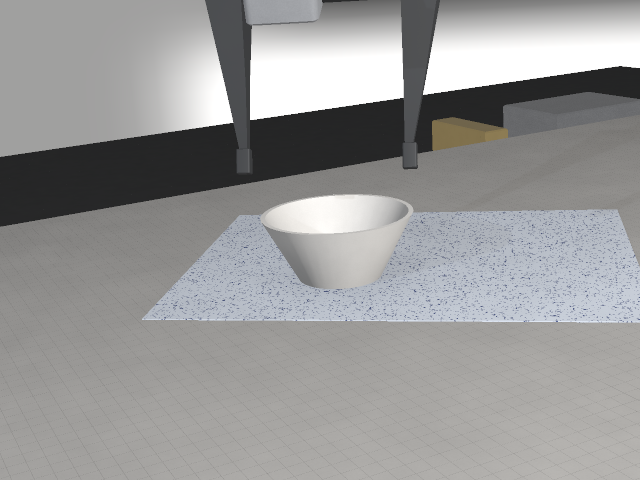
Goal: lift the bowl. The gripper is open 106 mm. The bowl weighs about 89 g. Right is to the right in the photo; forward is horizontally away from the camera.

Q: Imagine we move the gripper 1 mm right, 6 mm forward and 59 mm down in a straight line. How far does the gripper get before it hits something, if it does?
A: About 42 mm
